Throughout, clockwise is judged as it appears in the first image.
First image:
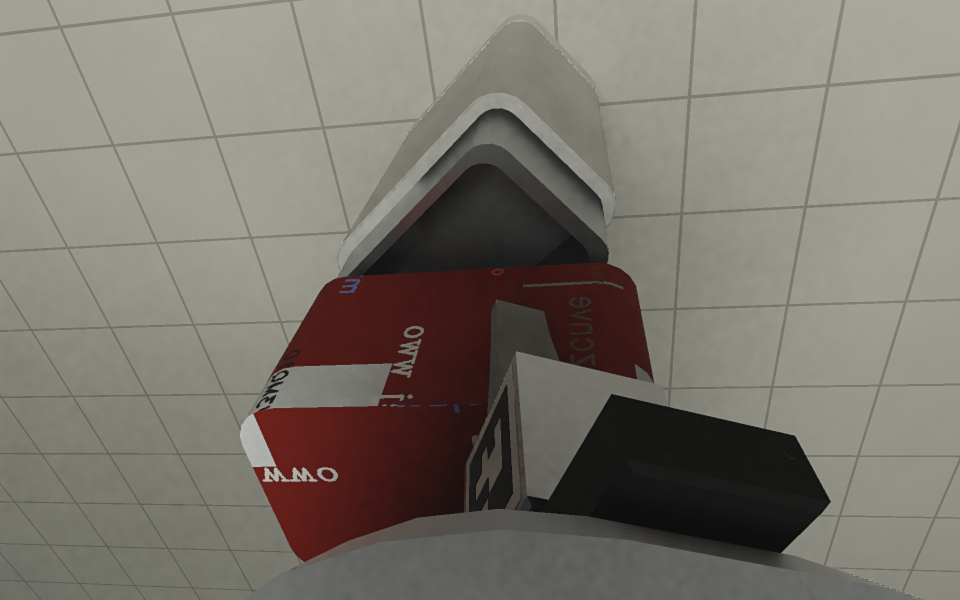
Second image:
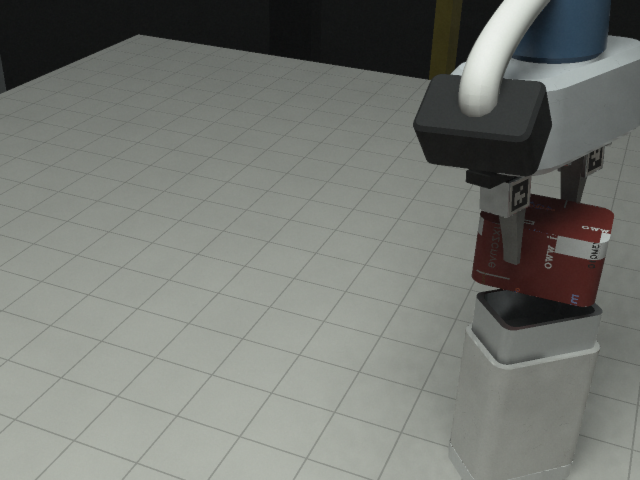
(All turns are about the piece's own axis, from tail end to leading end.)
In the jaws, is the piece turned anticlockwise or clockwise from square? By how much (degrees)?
anticlockwise, 24 deg
